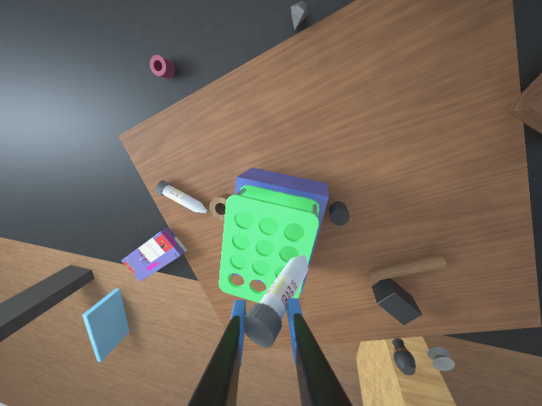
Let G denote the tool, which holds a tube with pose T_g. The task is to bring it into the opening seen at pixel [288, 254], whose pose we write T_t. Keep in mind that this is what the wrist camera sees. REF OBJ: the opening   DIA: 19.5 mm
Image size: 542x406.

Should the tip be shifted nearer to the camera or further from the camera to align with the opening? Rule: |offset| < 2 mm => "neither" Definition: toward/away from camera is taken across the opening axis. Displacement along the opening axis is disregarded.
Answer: further
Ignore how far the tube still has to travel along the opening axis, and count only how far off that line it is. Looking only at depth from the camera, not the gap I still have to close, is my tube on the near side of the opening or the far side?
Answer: It's on the near side.
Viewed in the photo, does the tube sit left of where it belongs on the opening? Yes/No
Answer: No
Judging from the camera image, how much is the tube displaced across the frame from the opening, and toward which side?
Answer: 14 mm toward the right
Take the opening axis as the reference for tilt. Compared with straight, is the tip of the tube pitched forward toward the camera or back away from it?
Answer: The tip is pitched forward toward the camera.
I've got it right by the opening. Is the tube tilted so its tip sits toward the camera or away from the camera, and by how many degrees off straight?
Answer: Tip toward the camera, 3°
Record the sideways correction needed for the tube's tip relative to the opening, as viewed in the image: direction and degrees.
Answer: Left, 15°
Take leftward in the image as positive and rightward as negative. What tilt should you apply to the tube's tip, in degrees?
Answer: 15°
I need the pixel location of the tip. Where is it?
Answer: [304, 256]
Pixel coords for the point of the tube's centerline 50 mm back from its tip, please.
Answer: [280, 295]
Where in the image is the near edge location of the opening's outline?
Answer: [290, 246]
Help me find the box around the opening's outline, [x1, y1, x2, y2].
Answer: [279, 246, 298, 263]
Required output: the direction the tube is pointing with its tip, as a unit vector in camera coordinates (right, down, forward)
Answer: [0.46, -0.32, 0.83]
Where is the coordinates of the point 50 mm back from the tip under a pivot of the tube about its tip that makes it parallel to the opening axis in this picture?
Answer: [299, 299]
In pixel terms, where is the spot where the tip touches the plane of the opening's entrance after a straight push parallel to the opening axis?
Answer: [305, 247]
